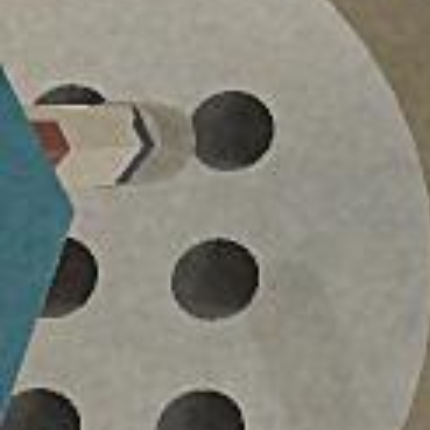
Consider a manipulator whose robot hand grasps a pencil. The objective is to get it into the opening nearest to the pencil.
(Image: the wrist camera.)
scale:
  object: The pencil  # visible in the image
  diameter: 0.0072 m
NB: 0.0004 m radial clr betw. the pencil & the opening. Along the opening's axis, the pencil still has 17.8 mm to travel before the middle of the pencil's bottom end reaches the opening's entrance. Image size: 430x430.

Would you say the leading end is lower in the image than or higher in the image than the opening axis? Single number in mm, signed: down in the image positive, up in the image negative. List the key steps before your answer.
Leading end at [155, 142], opening at [230, 130]
Gap along the axis ≈ 17.8 mm
Pushed straight in, it lands at [230, 130]
Its miss has a component of 0.2 px up in the image
Scale that way ≈ 9.99 px/mm
Offset = 0.2 / 9.99 = 0.0 mm
Final answer: 0.0
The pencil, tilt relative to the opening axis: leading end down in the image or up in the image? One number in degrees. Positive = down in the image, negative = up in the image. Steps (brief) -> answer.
Leading end at [155, 142]
10 mm back along its center line: [104, 144]
If it were straight, that would be at [104, 151]
The difference has a component of 6.5 px up in the image
At about 12.13 px/mm, that's 6.5 / 12.13 = 0.5 mm
Its rear end leans asin(0.5 / 10) = 3° that way, so its leading end points down in the image
Final answer: 3
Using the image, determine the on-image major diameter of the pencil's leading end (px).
65
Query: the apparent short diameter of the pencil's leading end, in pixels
58
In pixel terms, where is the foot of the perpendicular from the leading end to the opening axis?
[155, 143]
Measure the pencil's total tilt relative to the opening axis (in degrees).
3
